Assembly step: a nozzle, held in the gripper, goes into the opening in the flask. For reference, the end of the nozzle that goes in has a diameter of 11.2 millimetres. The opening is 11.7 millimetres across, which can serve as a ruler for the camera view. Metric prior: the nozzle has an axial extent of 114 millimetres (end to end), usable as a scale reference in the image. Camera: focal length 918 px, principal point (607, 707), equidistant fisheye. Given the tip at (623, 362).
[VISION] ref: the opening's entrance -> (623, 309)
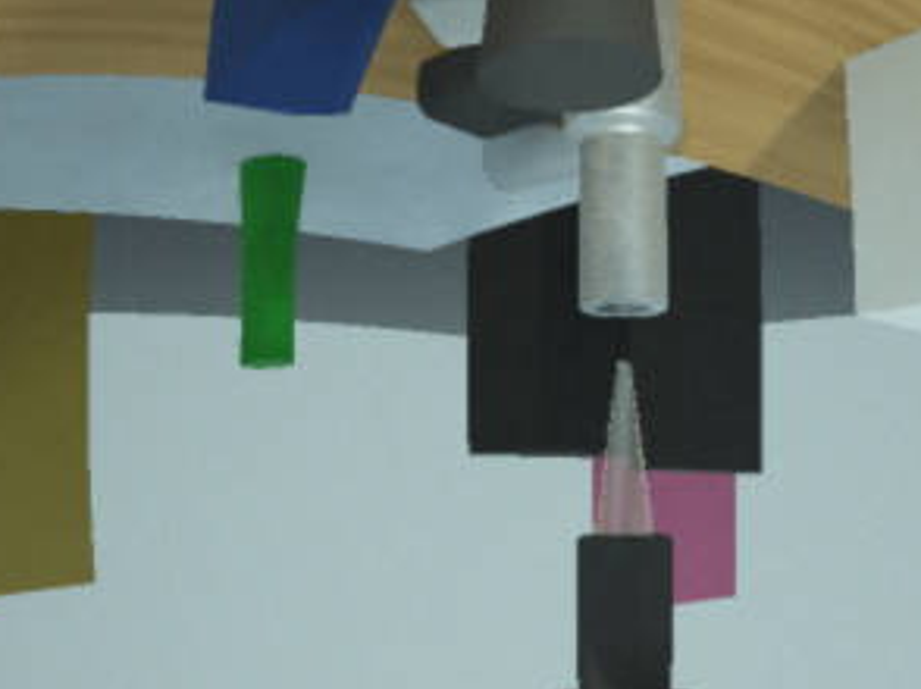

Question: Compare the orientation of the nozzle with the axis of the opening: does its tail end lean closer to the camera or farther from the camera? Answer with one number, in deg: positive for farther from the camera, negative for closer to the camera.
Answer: 0.0
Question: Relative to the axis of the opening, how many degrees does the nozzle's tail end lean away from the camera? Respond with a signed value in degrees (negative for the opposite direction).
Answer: 0.0
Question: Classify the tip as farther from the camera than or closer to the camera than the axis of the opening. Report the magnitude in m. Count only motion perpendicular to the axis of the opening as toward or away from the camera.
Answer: Can't tell exactly from this view: somewhere between 0.0070 m closer and 0.0070 m farther. I'd look again from closer, or from another side.
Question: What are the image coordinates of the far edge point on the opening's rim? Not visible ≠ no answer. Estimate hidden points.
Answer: (623, 314)
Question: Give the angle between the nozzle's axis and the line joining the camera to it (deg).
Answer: 81.7 deg
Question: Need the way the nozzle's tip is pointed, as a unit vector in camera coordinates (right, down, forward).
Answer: [0.00, -0.97, -0.23]
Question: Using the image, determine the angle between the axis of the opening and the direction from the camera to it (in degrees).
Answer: 78.4 deg
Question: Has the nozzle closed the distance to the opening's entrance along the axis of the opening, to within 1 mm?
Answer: no
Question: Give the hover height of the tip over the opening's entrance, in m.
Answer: 0.0108 m
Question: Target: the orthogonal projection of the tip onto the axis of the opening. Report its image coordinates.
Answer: (623, 362)
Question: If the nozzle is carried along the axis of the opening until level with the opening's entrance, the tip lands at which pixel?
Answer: (623, 309)
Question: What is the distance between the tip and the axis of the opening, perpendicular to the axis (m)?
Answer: 0.0001 m
